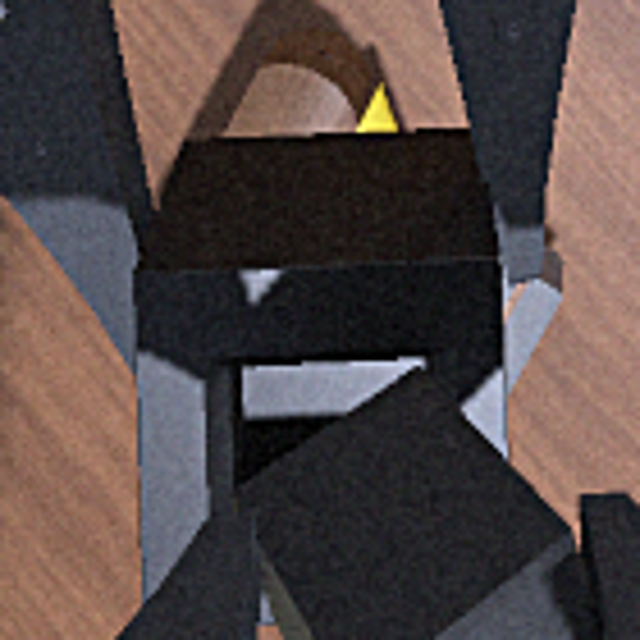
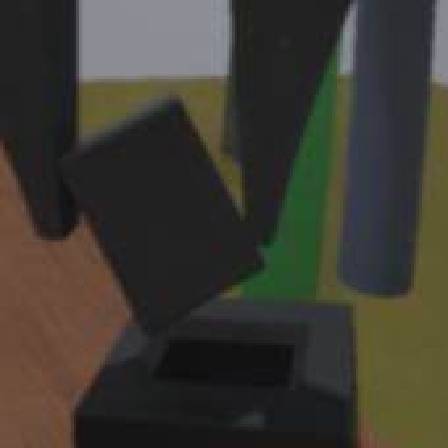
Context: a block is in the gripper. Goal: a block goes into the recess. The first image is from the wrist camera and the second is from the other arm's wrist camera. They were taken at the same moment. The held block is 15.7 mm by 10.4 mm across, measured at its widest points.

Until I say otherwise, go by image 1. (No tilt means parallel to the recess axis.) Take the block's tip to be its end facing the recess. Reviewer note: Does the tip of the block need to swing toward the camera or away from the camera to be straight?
The tip needs to swing 3° toward the camera.
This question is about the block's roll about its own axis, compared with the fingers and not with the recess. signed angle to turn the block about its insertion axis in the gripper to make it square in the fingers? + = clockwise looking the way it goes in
+17°
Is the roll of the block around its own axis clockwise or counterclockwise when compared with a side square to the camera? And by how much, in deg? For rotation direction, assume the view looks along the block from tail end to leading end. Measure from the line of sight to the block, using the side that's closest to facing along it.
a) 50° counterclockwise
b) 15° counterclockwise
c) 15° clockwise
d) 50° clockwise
c
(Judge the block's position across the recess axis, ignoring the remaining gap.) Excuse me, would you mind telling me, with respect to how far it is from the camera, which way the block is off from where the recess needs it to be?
Too near the camera
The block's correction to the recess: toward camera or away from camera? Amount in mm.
Away from camera, 2.6 mm.
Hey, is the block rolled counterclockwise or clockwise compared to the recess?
counterclockwise
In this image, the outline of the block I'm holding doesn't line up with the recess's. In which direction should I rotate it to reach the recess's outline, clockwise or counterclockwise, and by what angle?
Clockwise, 17°.
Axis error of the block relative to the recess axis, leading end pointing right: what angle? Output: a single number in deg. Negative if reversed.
-25
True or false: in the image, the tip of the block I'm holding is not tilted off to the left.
False
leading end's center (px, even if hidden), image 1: (345, 485)
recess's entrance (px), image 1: (332, 447)
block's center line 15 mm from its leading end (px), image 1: (440, 617)
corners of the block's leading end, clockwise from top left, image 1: (237, 490), (410, 372), (446, 481), (277, 605)
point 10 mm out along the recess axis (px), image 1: (326, 535)
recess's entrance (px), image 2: (223, 349)
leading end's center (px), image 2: (205, 289)
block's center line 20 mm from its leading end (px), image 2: (127, 138)
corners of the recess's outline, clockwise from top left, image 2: (169, 323), (294, 330), (286, 379), (146, 370)
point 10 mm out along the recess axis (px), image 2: (220, 268)
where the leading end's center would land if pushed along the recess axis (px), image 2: (208, 360)
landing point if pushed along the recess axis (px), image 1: (348, 414)
